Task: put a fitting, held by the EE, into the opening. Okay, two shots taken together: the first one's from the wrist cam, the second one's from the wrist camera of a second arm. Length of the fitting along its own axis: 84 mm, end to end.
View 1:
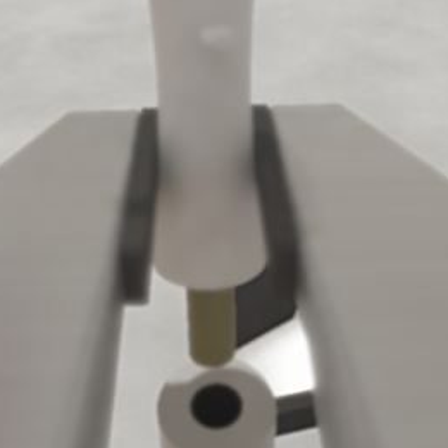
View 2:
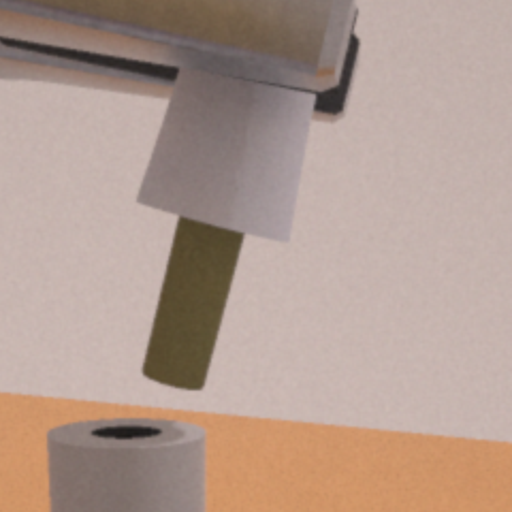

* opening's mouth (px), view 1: x=216, y=405
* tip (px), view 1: x=212, y=353
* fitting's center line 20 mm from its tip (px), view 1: x=206, y=166
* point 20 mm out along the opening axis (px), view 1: x=212, y=260
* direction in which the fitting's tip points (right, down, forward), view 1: [0.02, 0.93, 0.37]
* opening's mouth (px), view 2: x=126, y=432
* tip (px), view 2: x=172, y=381
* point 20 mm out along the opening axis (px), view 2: x=121, y=124
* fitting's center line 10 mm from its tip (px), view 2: x=209, y=233
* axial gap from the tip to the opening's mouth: 3.7 mm
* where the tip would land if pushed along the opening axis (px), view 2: x=172, y=432
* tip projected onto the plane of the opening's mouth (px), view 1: x=213, y=376
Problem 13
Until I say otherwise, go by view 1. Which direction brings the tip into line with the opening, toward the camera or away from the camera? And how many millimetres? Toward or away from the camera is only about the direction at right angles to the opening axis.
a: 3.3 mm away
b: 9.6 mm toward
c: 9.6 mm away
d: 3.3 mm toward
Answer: d
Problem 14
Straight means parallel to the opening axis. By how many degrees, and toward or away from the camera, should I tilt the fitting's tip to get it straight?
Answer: 15 degrees, away from the camera.
